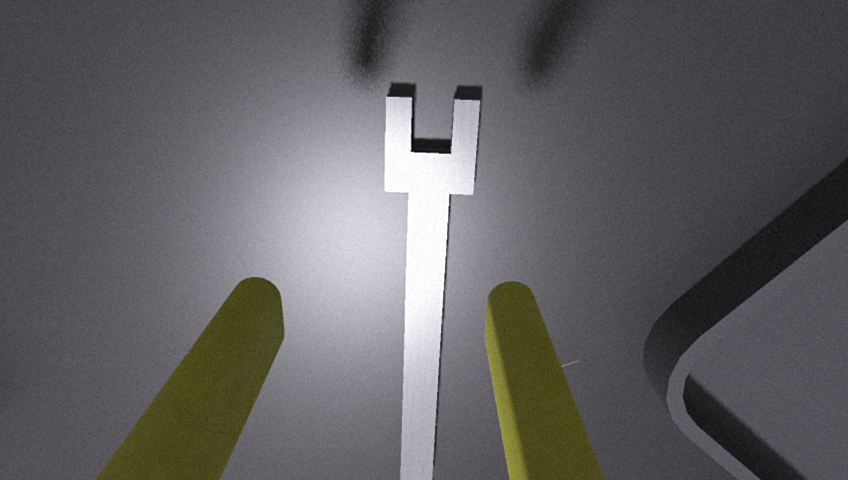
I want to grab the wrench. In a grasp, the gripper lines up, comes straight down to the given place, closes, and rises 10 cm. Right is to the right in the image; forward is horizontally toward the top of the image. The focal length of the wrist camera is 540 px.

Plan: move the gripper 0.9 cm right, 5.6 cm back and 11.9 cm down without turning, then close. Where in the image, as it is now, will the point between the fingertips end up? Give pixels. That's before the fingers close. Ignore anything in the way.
(422, 293)

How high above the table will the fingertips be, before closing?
0.4 cm

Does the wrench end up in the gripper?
Yes
